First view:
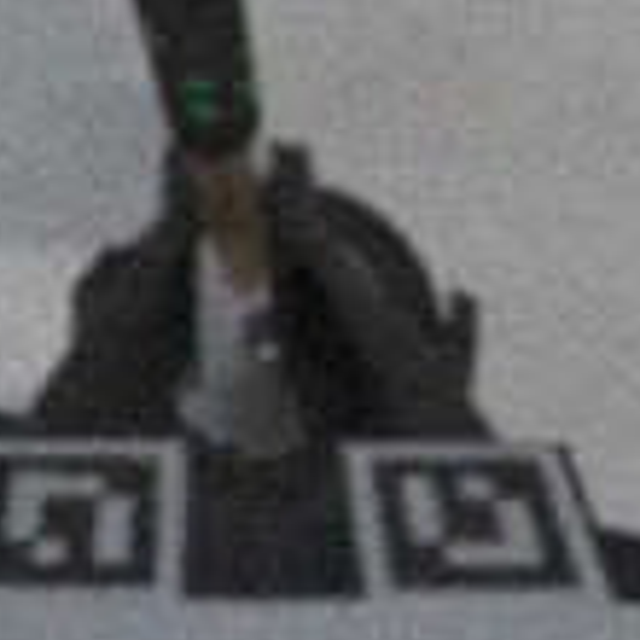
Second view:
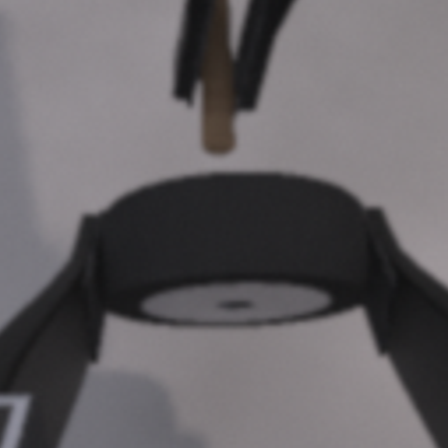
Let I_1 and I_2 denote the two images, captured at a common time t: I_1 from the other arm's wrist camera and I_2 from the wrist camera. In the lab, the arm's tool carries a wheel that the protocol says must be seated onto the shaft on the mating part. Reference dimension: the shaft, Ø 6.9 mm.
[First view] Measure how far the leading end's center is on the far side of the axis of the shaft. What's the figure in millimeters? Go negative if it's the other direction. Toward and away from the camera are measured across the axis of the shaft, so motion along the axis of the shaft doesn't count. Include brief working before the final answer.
The first view: leading end at (267, 331), shaft at (247, 273)
The second view: leading end at (232, 217), shaft at (219, 150)
Let g be the gap along the axis, d the offset away from the first view's camera, and s the offset to the right in the first view
s ≈ 1.1 mm
In the first view it looks 8.6 mm out along the axis: 0.39 g - 0.92 d + 0.01 s = 8.6
In the second view it looks 13.0 mm out along the axis: 0.92 g + 0.37 d + 0.15 s = 13.0
Solving: g = 15.1 mm, d = -2.9 mm
Answer: -2.9
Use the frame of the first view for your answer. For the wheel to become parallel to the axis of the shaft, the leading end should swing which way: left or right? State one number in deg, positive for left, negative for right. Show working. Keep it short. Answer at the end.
Leading end at (267, 331)
10 mm back along its center line: (271, 353)
If it were straight, that would be at (271, 353)
The difference has a component of 0.0 px left
At about 6.67 px/mm, that's 0.0 / 6.67 = 0.0 mm
Its tail end leans asin(0.0 / 10) = 0° that way
Answer: 0
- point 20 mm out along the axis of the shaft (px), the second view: (222, 244)
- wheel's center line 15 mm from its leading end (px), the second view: (235, 292)
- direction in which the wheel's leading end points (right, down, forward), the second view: [-0.03, -0.96, 0.27]
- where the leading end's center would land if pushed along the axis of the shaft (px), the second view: (229, 145)
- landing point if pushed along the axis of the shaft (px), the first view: (259, 292)
